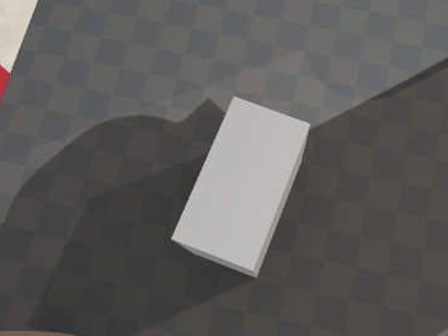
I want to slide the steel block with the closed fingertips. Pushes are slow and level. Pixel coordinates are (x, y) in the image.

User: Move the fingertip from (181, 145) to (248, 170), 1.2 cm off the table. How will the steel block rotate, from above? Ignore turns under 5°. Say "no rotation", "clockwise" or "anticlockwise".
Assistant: clockwise
